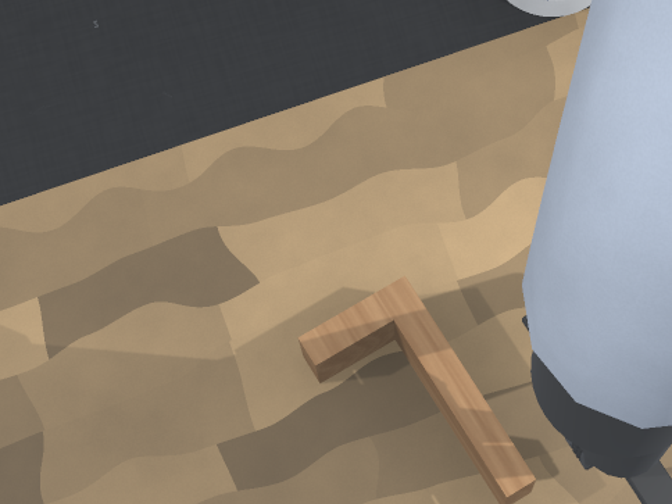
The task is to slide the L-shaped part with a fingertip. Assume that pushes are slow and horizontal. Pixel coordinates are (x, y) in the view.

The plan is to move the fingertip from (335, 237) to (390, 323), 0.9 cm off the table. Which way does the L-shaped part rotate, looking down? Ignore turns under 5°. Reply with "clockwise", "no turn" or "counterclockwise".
no turn
